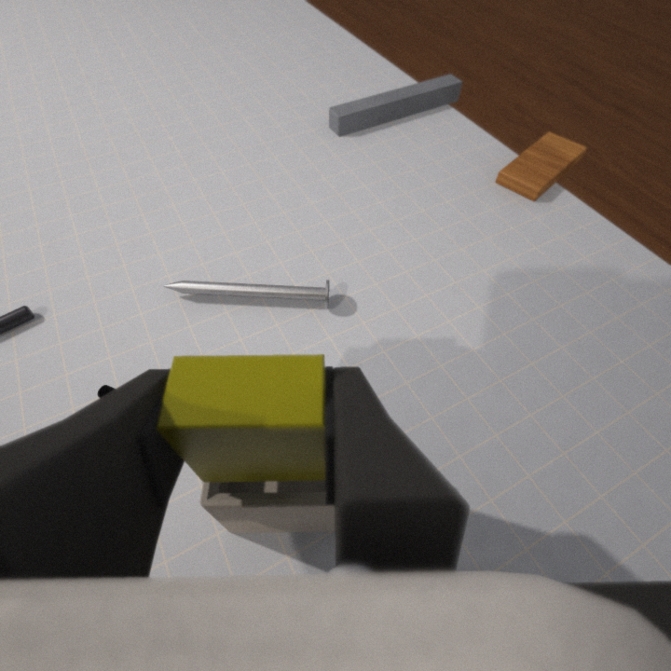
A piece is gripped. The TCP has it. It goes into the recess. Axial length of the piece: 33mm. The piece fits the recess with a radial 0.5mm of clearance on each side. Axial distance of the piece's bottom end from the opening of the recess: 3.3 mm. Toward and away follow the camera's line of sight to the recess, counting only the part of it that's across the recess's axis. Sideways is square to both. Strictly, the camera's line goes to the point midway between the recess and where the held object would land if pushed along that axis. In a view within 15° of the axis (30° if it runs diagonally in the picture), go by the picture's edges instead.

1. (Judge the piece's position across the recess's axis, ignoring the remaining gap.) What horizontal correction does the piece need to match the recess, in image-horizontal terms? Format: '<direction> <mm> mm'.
right 3 mm

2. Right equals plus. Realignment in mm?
3 mm

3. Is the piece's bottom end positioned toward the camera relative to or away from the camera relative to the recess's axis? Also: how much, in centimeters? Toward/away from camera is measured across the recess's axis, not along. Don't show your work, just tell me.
Away, 0.2 cm

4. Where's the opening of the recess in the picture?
(280, 457)

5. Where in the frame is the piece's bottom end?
(267, 451)

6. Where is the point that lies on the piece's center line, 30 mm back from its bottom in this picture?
(247, 396)

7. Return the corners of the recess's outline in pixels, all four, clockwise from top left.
(225, 428), (339, 427), (340, 489), (216, 491)

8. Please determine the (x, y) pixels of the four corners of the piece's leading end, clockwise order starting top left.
(213, 423), (326, 422), (326, 481), (203, 482)

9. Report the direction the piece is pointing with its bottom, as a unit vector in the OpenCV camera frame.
[-0.01, 0.57, 0.82]

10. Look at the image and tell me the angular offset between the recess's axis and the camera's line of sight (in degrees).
20°

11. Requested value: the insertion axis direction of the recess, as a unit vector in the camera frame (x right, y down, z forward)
[-0.01, 0.57, 0.82]

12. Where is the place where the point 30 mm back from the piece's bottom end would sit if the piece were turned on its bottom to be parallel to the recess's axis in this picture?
(247, 396)

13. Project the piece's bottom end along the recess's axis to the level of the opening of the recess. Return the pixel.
(269, 455)

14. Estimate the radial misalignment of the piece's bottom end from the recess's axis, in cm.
0.3 cm
